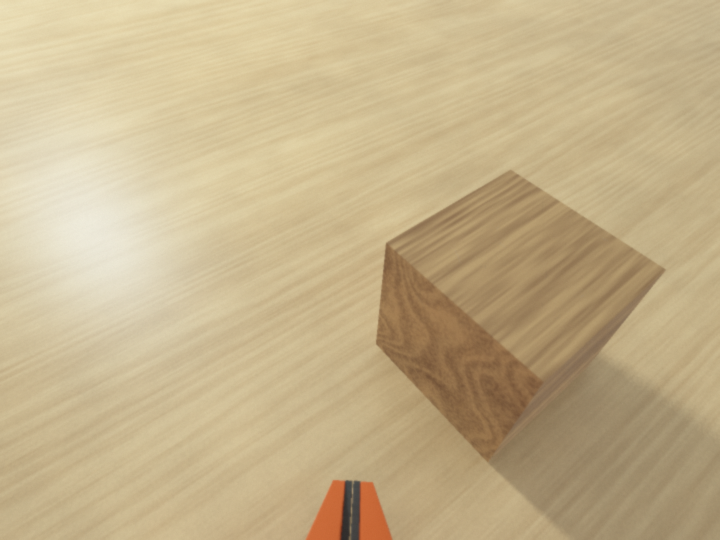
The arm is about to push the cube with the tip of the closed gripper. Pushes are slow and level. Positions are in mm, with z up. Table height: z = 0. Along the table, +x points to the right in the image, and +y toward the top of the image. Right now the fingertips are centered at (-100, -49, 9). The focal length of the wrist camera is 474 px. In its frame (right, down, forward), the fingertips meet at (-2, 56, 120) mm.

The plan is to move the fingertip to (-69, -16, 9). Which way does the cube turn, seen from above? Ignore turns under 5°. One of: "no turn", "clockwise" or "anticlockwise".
no turn

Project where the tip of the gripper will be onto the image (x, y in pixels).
(459, 375)
